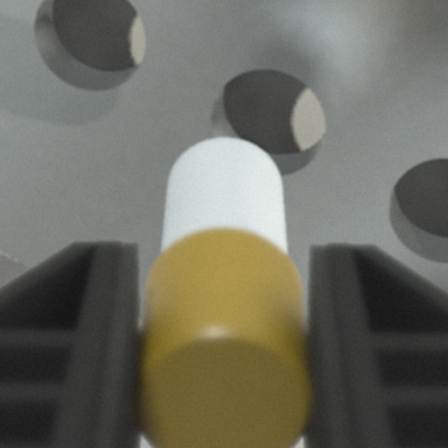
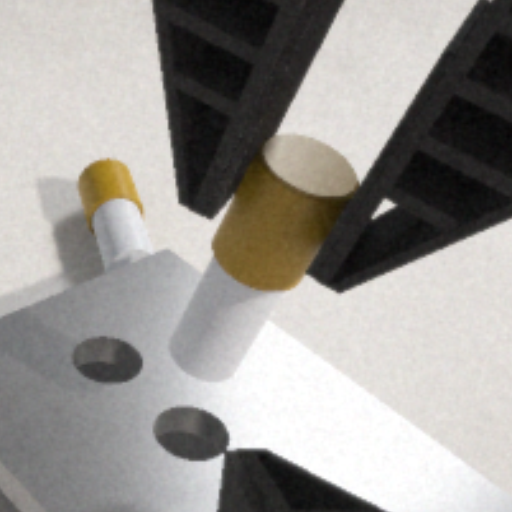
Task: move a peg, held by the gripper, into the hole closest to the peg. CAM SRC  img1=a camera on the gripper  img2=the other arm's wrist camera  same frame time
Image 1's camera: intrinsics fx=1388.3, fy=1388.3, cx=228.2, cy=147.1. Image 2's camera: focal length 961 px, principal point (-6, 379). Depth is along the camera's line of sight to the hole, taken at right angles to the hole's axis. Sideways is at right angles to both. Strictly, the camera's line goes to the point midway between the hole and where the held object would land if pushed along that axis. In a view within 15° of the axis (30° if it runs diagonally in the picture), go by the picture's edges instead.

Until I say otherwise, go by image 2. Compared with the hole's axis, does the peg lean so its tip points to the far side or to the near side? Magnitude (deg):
far side, 4 deg
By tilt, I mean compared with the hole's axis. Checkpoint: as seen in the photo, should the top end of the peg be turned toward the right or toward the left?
left
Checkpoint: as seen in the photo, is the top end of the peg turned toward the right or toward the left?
right
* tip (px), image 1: (224, 189)
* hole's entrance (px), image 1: (267, 123)
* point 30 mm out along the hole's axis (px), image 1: (201, 259)
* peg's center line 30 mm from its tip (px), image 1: (223, 372)
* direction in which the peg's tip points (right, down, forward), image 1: [0.00, -0.41, 0.91]
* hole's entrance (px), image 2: (191, 432)
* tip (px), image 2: (203, 354)
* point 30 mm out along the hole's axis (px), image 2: (230, 277)
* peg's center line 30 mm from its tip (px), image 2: (294, 192)
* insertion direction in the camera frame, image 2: [-0.04, 0.73, 0.68]
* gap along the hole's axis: 16 mm
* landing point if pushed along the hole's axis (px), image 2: (184, 430)
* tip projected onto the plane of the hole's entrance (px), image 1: (257, 124)
